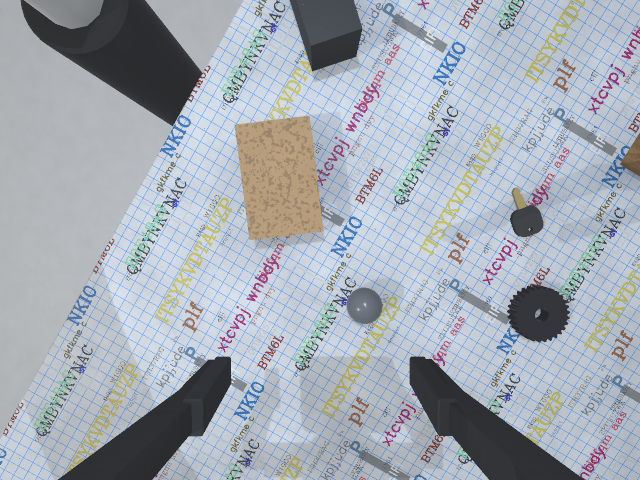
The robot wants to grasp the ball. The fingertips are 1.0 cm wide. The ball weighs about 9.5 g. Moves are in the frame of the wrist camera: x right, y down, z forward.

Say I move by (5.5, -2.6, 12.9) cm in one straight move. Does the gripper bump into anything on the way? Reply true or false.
false

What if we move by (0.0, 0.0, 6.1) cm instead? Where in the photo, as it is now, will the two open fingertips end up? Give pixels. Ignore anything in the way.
(256, 333) and (383, 333)

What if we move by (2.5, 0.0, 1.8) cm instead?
(289, 356) and (448, 356)

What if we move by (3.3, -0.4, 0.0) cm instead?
(302, 361) and (480, 361)

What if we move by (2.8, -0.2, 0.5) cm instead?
(292, 362) and (464, 362)

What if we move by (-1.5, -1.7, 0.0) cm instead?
(199, 333) and (377, 332)

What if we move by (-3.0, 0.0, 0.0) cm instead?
(165, 370) and (343, 370)

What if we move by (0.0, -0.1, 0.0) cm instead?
(231, 367) and (409, 367)

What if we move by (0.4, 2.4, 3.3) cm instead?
(253, 389) and (400, 389)
